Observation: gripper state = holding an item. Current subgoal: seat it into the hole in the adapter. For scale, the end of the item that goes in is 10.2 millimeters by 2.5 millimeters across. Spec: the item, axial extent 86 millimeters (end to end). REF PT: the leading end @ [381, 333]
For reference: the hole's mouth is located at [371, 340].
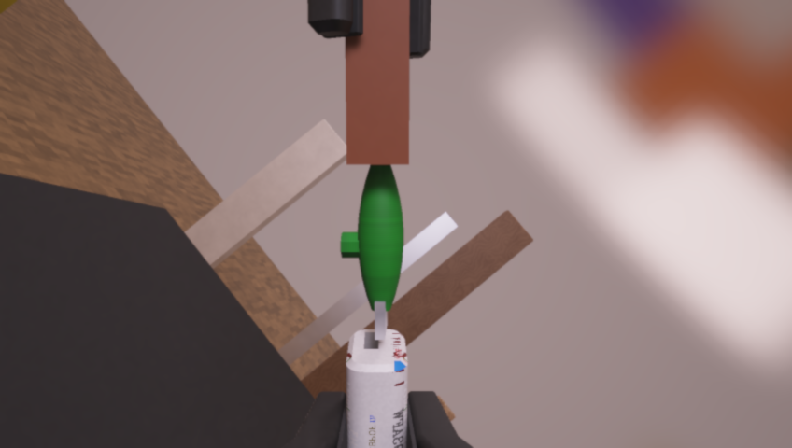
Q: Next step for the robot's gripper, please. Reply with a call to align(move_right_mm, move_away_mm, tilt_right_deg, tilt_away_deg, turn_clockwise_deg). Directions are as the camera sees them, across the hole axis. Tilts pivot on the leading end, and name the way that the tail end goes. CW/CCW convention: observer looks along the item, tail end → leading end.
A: align(-2.5, 1.7, 0, -2, -4)
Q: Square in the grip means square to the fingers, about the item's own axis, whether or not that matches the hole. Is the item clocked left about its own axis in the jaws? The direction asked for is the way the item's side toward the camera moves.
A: no
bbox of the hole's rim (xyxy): [363, 332, 378, 349]
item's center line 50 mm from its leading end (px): [380, 133]
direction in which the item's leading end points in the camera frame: [0.00, 0.99, 0.12]
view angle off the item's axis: 71 degrees
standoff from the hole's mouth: 3 mm
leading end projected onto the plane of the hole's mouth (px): [381, 342]
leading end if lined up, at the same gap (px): [371, 330]
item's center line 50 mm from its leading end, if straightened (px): [381, 133]
